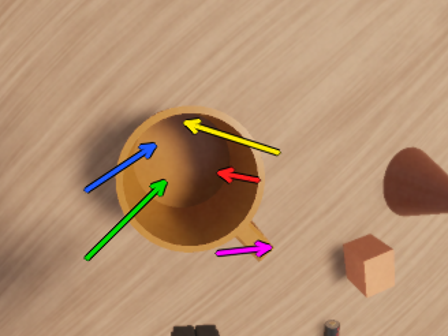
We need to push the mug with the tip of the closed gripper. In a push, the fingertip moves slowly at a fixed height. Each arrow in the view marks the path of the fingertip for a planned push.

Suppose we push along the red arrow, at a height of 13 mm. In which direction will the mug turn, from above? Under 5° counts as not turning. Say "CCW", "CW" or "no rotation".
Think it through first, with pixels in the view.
The push goes from (257, 180) to (220, 173).
In the view, it goes mostly left.
The center of mass is at (192, 174). Projected to the push's height, it's at (189, 168).
The push's line passes through the center of mass.
Pushing left, through the center of mass, slides it with almost no turn.
Answer: no rotation
